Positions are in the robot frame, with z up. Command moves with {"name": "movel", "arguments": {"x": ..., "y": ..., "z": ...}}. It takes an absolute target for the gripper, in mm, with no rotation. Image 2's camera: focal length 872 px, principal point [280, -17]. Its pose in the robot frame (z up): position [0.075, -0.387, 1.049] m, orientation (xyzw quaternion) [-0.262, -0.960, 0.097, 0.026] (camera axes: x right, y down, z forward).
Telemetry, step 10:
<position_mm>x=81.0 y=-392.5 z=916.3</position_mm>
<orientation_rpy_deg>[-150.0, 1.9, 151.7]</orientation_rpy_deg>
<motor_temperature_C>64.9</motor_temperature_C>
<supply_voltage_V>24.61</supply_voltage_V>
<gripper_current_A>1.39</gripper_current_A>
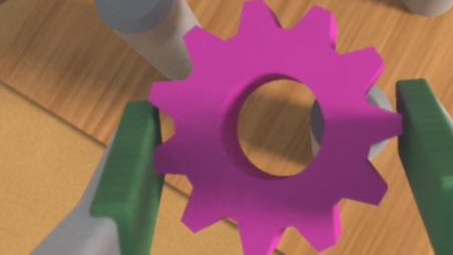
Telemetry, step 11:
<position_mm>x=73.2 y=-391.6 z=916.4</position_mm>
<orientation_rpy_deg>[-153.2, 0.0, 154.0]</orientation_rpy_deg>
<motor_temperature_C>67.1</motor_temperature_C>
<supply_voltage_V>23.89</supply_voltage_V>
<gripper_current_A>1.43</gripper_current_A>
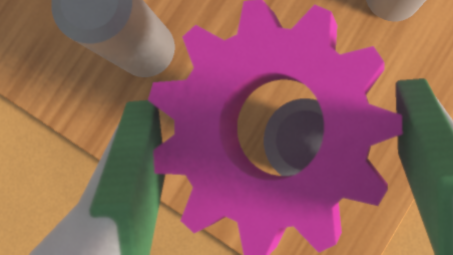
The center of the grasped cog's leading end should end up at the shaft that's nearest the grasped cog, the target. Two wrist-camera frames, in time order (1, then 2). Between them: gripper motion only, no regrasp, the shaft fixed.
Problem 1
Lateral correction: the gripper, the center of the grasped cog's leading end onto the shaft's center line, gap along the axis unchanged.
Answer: {"name": "movel", "arguments": {"x": 71.2, "y": -388.3, "z": 916.4}}

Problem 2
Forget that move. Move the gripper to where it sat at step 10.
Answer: {"name": "movel", "arguments": {"x": 81.0, "y": -392.5, "z": 916.3}}
